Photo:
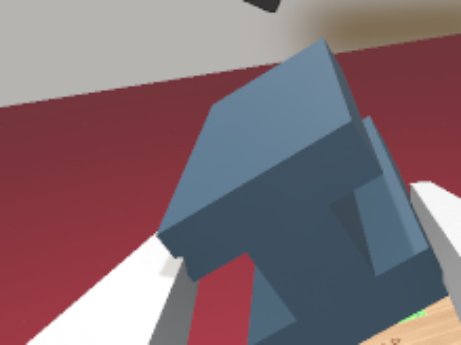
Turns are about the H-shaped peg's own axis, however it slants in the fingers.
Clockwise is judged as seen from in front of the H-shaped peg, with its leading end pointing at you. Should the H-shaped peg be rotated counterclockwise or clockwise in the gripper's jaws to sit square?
counterclockwise

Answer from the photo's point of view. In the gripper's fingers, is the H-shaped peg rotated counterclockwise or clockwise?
counterclockwise
